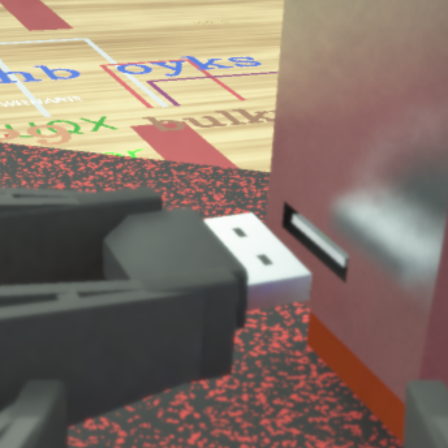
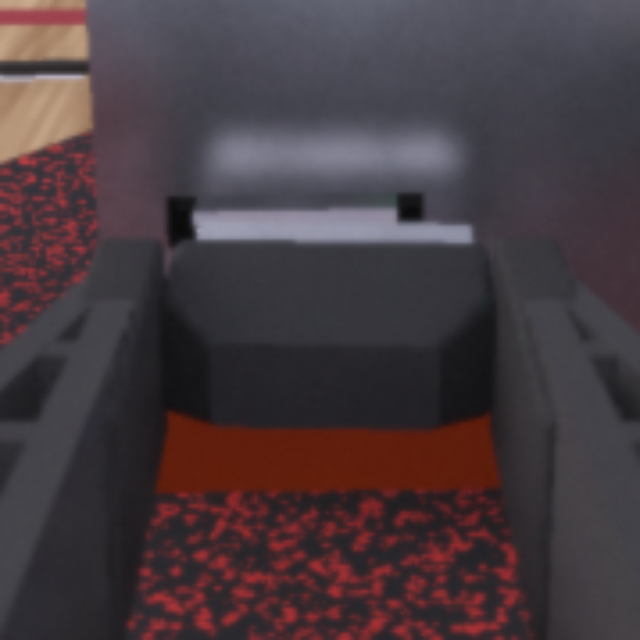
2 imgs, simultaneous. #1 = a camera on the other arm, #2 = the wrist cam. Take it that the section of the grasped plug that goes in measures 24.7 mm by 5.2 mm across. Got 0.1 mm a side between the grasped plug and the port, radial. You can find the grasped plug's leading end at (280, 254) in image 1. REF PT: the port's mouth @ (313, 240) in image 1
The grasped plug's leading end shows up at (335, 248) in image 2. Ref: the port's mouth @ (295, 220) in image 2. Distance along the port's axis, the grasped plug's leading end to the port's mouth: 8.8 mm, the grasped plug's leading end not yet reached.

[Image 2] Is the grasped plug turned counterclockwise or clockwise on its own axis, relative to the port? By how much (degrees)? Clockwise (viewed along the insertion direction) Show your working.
Across its leading end, its midline runs from (201, 247) to (470, 250)
Matched to the port, that would run from (201, 249) to (470, 247)
So it's rolled about 1° clockwise
=> Clockwise, 1°
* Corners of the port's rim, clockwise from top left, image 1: (284, 200), (349, 255), (345, 283), (281, 226)
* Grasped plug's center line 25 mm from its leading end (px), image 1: (143, 276)
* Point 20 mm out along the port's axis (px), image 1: (211, 254)
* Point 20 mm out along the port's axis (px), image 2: (289, 294)
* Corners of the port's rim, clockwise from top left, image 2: (165, 196), (424, 192), (424, 245), (167, 249)
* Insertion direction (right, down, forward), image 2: [0.01, -0.29, 0.96]
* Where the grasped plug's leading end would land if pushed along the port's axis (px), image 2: (336, 218)
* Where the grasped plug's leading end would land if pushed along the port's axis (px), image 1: (324, 248)
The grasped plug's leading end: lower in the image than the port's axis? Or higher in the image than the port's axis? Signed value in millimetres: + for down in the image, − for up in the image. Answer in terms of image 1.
1.7
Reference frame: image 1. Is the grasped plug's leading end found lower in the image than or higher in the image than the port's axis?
Lower
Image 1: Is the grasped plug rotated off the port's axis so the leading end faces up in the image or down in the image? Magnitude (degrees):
Up, 1°
